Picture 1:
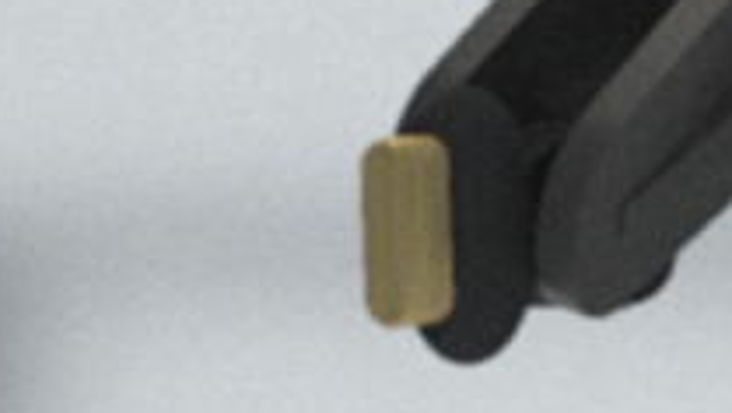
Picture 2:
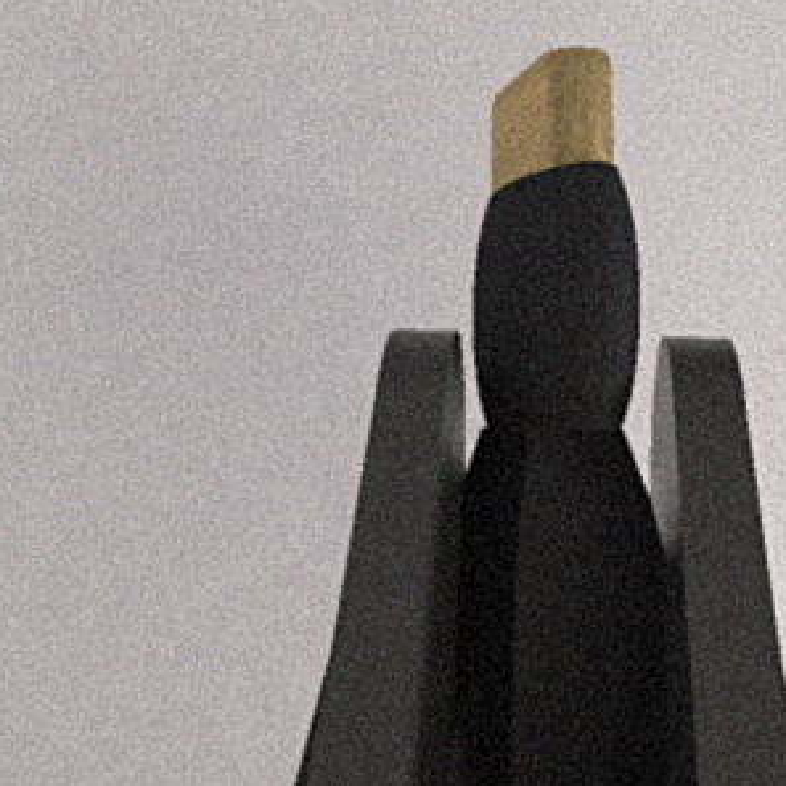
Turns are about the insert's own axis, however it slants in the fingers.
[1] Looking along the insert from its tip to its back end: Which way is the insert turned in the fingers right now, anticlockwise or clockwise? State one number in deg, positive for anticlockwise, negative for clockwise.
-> 18.6

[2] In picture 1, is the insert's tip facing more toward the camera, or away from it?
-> Toward

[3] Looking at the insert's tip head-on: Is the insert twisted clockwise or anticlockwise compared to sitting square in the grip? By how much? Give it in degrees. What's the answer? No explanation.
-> Anticlockwise, 18.6°
